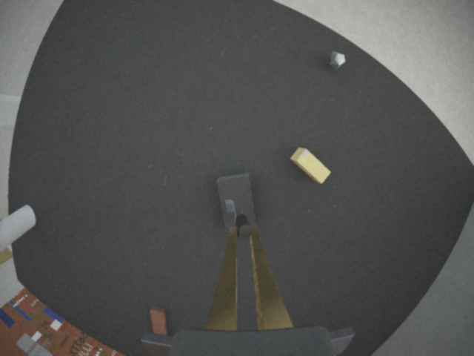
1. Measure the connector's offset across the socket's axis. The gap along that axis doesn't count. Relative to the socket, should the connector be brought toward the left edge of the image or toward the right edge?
It should be brought toward the left edge.
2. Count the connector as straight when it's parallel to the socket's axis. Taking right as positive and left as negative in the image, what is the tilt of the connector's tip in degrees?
-7°
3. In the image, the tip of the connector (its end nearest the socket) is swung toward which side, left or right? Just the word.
left
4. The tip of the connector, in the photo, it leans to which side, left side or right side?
left
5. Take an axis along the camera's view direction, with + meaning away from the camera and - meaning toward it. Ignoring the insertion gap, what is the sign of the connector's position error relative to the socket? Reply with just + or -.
+
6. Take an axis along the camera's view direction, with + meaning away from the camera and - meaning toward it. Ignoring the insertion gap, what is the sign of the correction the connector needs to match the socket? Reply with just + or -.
-
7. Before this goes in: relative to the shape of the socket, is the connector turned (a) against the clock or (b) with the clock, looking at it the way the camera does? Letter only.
b
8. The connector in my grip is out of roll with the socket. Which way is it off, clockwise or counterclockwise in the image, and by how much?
Clockwise, by 8°.
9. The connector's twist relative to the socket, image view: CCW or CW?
CW
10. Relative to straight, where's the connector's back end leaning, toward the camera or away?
It's leaning away from the camera.
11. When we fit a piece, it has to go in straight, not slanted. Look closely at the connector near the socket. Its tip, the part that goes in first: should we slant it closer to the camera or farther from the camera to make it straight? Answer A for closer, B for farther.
B
